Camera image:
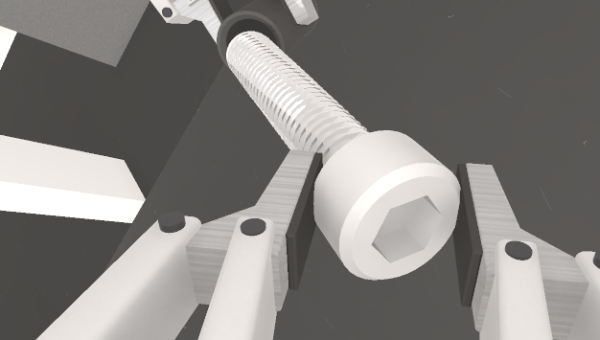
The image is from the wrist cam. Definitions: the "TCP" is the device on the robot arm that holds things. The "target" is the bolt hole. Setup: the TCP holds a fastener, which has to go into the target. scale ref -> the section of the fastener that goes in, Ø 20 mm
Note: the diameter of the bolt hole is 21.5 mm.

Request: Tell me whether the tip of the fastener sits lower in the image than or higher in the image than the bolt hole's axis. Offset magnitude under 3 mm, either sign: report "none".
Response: none
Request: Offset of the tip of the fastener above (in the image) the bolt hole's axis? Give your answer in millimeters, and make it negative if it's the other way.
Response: -1.6
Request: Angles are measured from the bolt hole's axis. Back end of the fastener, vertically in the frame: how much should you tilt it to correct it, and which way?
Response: 4°, up
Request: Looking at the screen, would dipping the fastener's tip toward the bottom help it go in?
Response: Yes
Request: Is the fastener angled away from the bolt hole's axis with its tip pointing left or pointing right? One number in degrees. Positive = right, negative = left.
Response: -32
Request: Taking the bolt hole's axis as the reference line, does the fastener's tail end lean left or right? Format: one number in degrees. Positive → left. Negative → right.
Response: -32
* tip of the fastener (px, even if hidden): (250, 54)
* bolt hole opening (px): (250, 46)
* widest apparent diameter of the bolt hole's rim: 55 px
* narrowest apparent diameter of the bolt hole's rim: 48 px
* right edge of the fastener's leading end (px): (271, 51)
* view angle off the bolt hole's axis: 23°
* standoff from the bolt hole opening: 6.1 mm
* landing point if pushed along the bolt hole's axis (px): (254, 50)
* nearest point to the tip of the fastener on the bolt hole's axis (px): (245, 50)
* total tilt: 33°
